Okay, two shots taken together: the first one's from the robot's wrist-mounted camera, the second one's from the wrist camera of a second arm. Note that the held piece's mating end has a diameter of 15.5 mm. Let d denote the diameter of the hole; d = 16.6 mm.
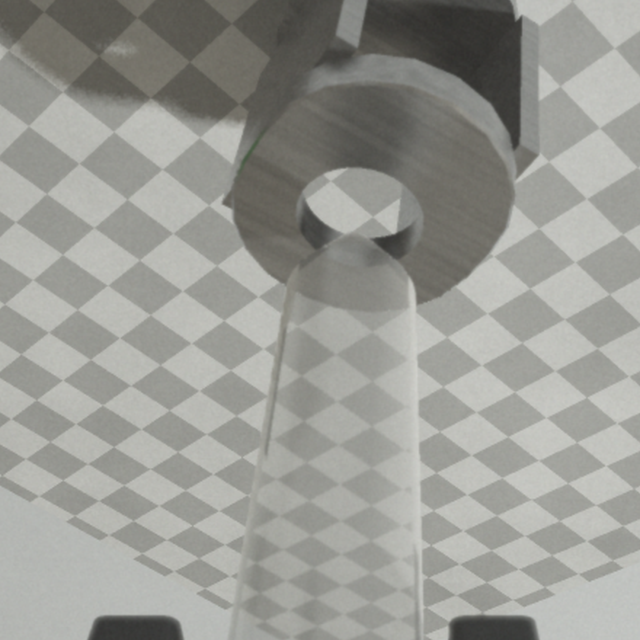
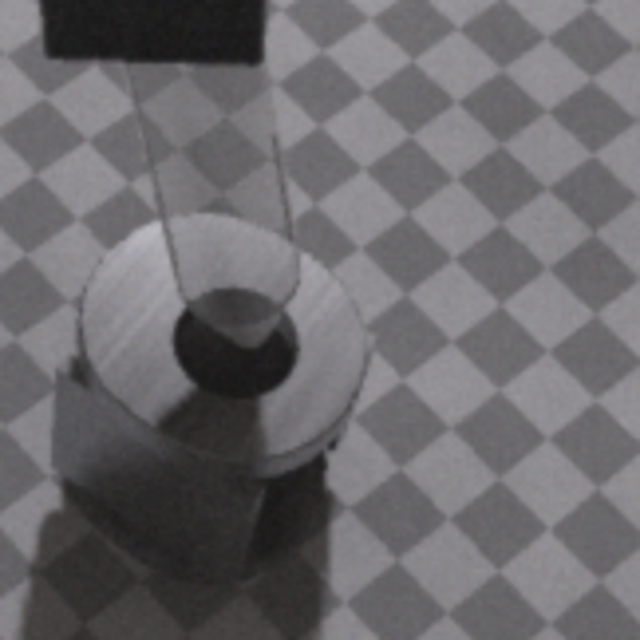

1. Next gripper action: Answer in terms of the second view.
Tilt the held piece's tail end 13.5° right and 2.6° toward the camera, pivoting on its tip. Move the held piece 1.7 mm left. Then slide it straight in.
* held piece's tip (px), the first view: [354, 244]
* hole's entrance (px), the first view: [359, 219]
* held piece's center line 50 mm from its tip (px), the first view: [335, 509]
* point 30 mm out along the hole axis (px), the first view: [330, 395]
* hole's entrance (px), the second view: [236, 342]
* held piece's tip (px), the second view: [251, 335]
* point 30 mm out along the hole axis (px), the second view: [262, 223]
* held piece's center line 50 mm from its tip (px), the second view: [199, 86]
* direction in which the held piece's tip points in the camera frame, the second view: [0.17, 0.53, 0.83]
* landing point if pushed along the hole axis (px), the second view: [248, 346]
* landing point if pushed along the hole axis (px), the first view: [356, 229]

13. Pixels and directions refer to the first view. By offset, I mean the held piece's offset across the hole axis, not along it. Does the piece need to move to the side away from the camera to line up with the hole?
No

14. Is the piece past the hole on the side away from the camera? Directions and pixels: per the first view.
Yes
